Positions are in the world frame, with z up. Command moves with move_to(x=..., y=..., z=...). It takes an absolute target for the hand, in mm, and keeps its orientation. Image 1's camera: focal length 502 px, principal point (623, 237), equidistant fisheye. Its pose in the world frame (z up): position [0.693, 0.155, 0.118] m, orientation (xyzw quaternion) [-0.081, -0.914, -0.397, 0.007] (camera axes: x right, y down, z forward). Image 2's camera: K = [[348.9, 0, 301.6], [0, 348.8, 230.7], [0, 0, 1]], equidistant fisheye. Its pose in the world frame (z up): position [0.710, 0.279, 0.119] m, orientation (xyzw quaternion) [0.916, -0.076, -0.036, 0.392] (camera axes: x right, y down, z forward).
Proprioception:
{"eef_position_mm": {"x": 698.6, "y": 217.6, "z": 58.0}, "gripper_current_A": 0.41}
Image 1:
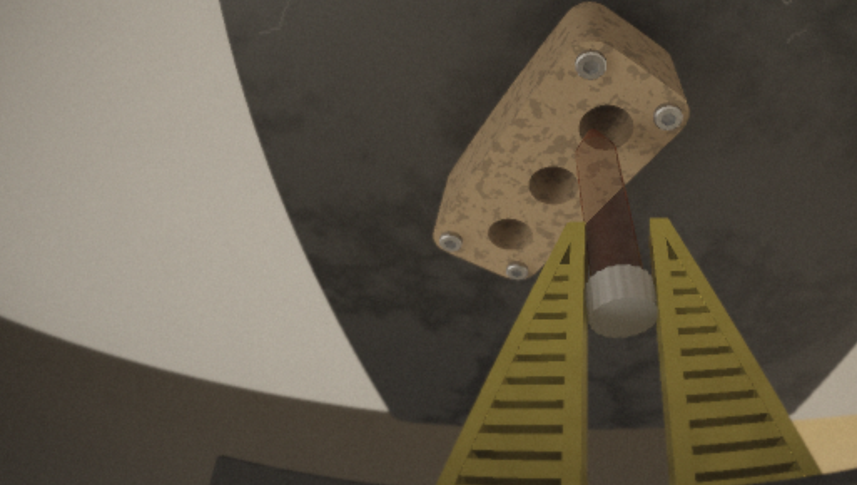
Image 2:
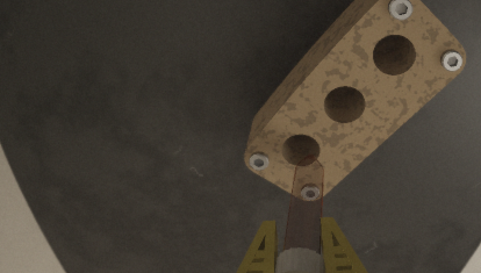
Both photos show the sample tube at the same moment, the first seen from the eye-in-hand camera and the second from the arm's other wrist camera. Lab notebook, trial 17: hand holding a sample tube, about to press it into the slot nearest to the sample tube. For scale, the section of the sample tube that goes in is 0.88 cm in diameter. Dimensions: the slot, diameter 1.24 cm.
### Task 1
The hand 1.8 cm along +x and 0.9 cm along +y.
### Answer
move_to(x=716.6, y=226.6, z=58.0)
